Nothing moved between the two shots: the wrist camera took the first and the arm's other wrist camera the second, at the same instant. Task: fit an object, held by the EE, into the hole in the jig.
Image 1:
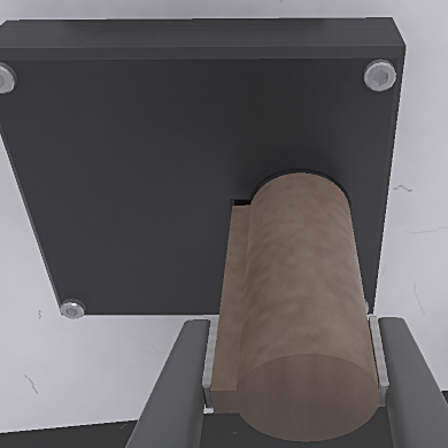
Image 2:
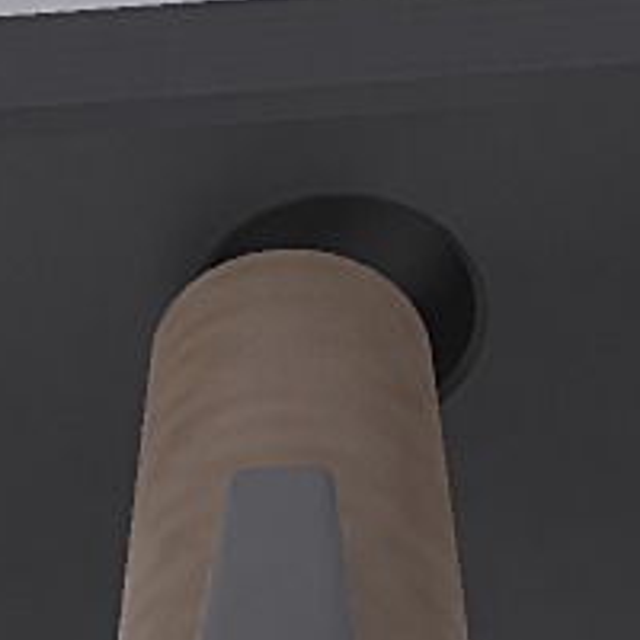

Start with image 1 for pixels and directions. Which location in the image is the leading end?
x=299, y=214

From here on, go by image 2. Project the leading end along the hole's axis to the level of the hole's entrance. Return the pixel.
x=291, y=325

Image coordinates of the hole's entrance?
x=337, y=322

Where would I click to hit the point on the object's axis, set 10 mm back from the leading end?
x=291, y=441

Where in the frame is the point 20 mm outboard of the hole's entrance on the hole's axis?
x=344, y=470

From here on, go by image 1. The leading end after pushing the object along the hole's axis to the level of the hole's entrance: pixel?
x=299, y=199

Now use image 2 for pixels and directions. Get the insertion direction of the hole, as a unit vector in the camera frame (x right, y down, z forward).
[0.01, -0.57, 0.82]

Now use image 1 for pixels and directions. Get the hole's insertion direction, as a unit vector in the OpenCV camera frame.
[0.00, -0.58, 0.82]

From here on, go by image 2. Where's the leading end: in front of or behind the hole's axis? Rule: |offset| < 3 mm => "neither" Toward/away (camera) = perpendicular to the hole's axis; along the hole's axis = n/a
neither

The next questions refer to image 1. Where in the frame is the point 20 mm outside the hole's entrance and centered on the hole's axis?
x=300, y=267

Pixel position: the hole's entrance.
x=298, y=212

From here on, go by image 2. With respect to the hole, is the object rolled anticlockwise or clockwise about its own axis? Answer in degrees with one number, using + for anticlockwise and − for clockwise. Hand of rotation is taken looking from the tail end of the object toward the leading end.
0.9

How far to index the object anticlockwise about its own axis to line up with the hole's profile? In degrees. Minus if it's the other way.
-0.9

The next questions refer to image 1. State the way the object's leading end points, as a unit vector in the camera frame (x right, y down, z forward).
[0.00, -0.58, 0.82]

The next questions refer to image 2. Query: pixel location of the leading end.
x=291, y=367

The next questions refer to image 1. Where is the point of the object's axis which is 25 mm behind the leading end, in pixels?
x=302, y=289

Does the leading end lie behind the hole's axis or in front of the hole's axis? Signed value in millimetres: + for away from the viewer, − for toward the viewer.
-4.1

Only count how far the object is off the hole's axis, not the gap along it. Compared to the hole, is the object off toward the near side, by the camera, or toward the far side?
Toward the near side, 4.1 mm.
